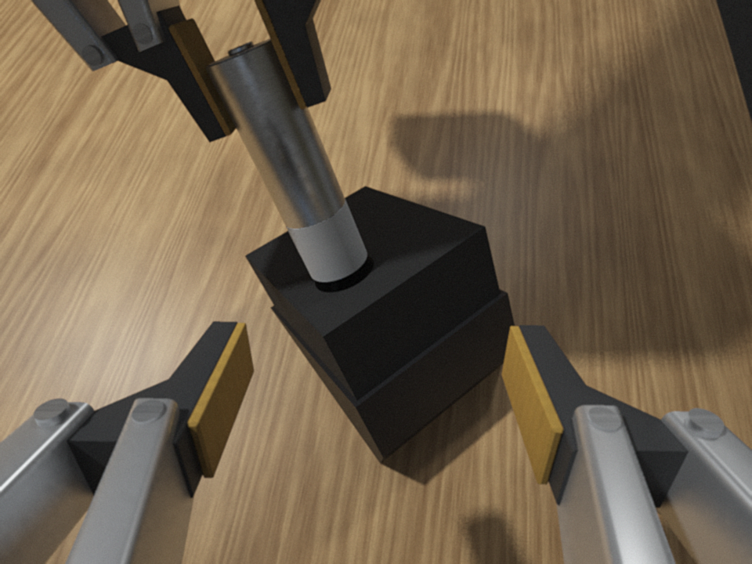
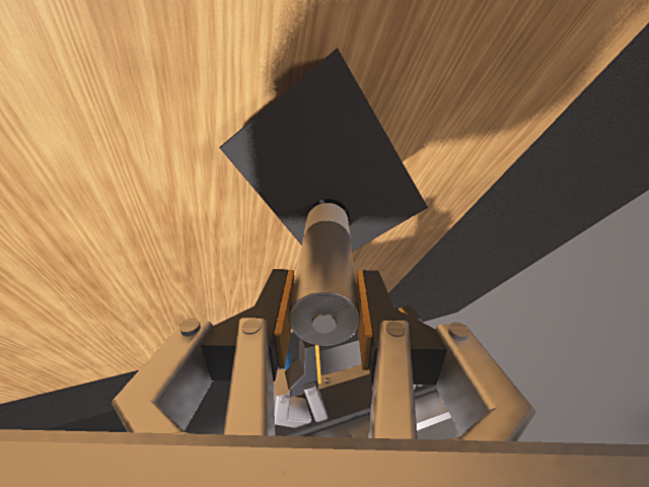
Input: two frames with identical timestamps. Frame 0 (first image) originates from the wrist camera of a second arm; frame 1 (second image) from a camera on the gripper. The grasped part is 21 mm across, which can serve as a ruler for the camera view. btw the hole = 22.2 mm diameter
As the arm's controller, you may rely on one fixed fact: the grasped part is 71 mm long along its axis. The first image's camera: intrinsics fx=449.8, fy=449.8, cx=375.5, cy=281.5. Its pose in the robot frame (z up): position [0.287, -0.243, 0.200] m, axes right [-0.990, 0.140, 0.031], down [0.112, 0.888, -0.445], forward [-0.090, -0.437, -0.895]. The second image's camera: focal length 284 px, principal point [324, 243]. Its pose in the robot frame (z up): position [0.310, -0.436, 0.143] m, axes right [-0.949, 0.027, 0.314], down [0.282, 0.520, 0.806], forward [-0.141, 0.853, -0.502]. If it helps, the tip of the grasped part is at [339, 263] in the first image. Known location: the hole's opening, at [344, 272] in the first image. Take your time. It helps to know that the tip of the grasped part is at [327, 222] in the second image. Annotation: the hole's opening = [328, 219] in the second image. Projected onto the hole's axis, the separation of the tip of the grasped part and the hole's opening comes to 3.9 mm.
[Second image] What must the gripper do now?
It's lined up and straight, so slide it straight in.
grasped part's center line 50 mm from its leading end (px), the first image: [275, 124]
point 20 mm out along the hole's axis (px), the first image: [322, 224]
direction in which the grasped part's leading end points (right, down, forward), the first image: [0.32, 0.78, 0.54]
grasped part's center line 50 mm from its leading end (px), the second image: [325, 280]
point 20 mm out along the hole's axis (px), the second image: [327, 236]
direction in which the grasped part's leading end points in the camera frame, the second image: [0.02, -0.48, 0.88]
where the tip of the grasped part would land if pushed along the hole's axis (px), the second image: [327, 219]
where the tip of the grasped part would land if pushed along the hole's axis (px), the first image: [343, 272]
